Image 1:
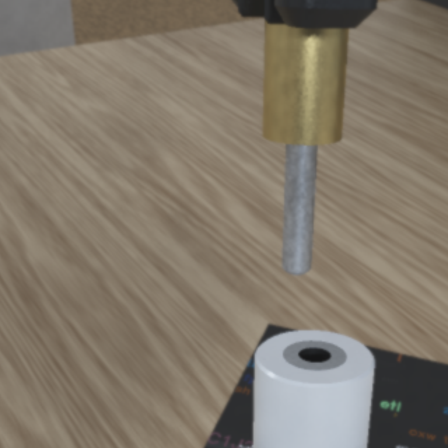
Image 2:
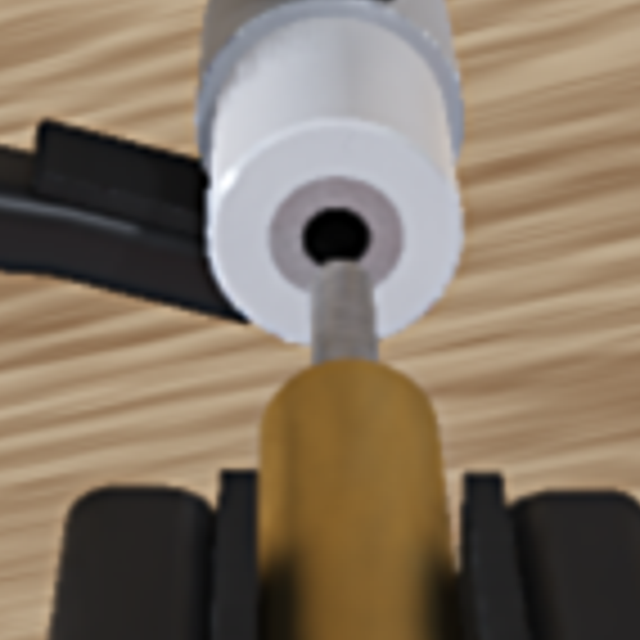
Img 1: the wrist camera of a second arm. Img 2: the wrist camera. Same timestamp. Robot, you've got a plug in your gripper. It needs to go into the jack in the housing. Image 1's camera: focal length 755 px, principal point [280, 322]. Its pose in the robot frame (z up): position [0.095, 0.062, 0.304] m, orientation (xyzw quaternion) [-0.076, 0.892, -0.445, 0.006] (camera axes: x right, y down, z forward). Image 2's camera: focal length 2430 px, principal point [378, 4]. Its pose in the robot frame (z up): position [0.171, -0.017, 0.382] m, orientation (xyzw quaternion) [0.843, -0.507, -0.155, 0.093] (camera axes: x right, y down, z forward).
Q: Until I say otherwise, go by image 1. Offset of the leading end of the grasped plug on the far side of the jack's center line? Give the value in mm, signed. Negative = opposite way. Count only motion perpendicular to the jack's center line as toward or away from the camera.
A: -1.2

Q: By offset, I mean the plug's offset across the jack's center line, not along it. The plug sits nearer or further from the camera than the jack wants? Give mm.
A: Nearer, 1.2 mm.
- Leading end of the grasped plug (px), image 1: [296, 271]
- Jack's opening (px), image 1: [314, 355]
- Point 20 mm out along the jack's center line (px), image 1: [322, 221]
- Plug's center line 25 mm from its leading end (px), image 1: [304, 78]
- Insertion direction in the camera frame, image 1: [-0.03, 0.90, 0.43]
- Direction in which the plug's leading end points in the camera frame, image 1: [-0.03, 0.90, 0.43]
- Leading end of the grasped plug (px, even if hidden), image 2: [341, 285]
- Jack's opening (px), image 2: [336, 238]
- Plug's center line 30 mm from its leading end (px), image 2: [355, 563]
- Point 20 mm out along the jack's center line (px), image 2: [343, 387]
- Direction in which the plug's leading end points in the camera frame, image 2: [-0.04, -0.36, 0.93]
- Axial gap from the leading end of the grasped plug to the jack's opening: 13.2 mm
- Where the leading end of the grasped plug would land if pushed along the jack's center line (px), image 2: [336, 193]
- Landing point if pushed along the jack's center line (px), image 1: [292, 358]
